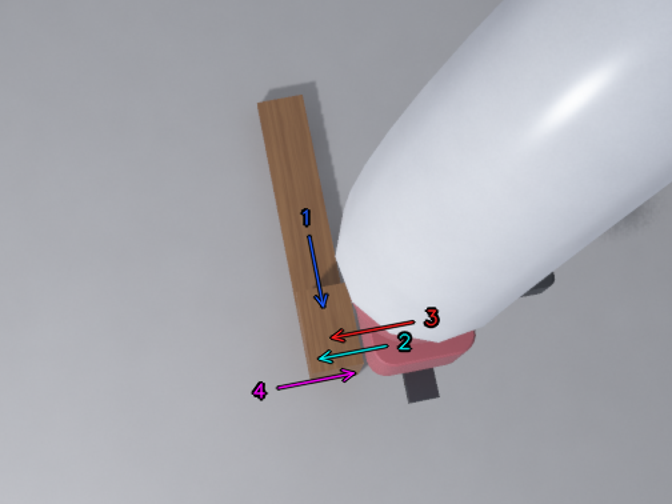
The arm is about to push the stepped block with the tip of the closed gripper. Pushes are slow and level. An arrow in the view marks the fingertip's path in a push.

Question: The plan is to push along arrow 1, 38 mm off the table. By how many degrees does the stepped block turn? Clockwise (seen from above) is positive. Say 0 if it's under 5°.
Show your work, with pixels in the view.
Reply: The push goes from (309, 236) to (323, 306).
In the view, it goes mostly down.
The center of mass is at (318, 287).
The push's line passes through the center of mass.
Pushing down, through the center of mass, slides it with almost no turn.
Answer: 0
